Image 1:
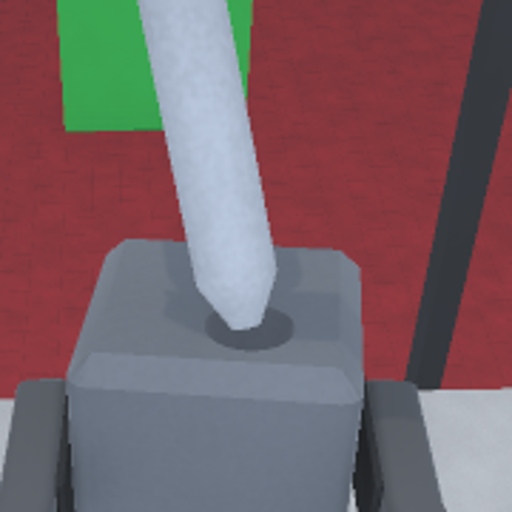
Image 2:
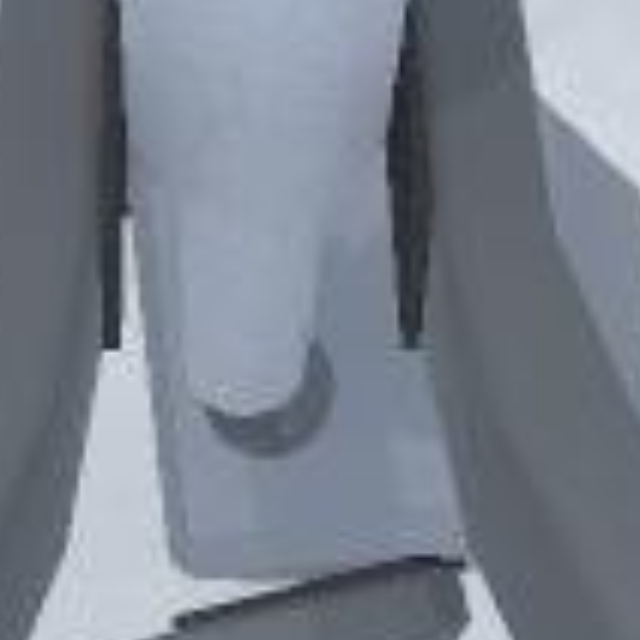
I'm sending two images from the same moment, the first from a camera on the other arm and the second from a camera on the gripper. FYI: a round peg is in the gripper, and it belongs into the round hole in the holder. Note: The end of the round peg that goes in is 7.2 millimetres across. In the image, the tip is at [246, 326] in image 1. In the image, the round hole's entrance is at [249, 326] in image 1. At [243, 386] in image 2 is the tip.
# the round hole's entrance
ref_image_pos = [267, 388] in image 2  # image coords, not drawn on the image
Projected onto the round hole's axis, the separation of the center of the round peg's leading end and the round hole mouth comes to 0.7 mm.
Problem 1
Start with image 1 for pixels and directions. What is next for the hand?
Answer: Swing the round peg's rear end 14.3° right and 22.5° to the near side, pivoting on its tip. Shift the round peg 1 mm to the far side. Then slide it straight in.
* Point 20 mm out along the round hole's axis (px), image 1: [261, 108]
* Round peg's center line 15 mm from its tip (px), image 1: [212, 156]
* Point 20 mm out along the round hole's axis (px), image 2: [145, 354]
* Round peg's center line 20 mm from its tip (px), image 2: [250, 236]
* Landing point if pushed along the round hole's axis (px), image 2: [247, 388]
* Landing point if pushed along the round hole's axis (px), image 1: [245, 333]
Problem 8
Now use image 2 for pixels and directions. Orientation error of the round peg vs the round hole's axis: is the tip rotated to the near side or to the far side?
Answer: Far side
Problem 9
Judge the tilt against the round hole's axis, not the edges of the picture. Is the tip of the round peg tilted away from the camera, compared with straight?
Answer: Yes
